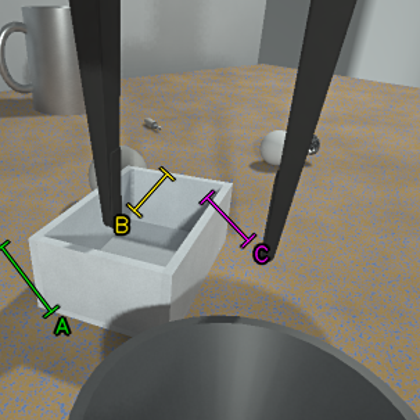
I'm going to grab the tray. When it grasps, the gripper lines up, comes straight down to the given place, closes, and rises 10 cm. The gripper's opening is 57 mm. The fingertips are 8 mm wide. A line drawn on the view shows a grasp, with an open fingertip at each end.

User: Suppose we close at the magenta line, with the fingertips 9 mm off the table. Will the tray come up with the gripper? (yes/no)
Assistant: no
